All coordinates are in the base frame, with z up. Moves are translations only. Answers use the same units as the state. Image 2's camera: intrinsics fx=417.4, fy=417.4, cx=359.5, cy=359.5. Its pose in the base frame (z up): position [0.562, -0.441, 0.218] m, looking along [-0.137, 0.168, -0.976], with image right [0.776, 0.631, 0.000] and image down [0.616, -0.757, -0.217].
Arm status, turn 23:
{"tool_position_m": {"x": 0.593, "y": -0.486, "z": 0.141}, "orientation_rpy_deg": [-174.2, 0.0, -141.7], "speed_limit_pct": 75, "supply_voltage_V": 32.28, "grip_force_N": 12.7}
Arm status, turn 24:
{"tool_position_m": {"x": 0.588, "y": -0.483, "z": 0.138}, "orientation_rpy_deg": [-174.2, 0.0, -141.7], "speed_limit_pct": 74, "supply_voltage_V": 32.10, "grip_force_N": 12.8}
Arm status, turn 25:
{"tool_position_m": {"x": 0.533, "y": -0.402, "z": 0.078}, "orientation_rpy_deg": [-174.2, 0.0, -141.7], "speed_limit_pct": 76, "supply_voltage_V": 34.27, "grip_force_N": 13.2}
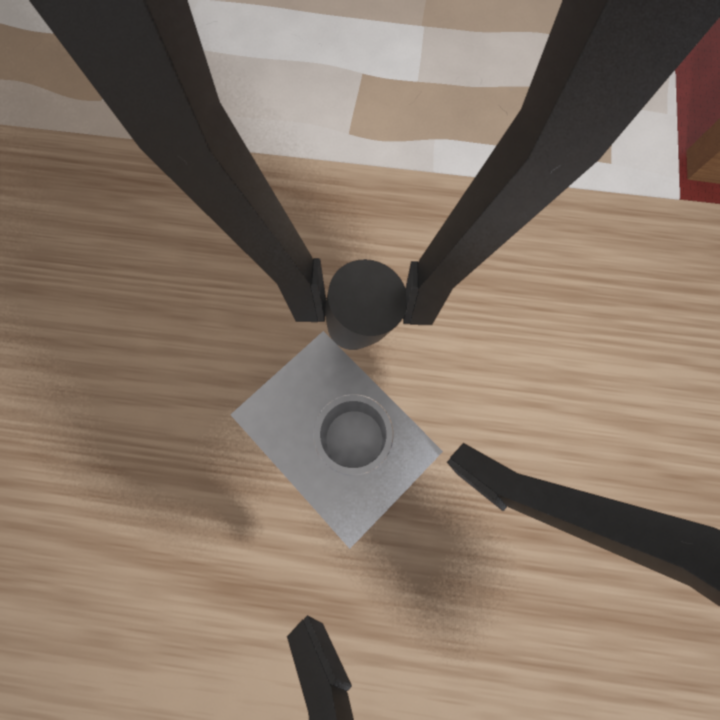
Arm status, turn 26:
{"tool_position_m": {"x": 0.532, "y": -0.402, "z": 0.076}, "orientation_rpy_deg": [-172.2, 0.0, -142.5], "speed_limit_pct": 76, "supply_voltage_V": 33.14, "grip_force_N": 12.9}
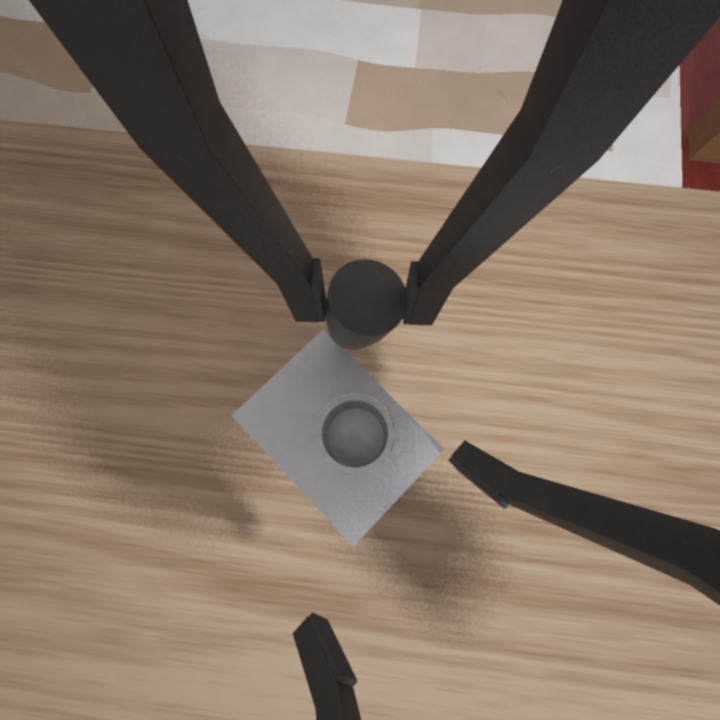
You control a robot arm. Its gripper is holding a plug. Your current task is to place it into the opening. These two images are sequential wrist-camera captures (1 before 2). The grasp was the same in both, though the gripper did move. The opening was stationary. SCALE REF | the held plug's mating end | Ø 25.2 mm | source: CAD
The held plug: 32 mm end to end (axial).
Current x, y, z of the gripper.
{"x": 0.532, "y": -0.402, "z": 0.076}

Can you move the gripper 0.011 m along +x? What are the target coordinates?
{"x": 0.543, "y": -0.402, "z": 0.076}
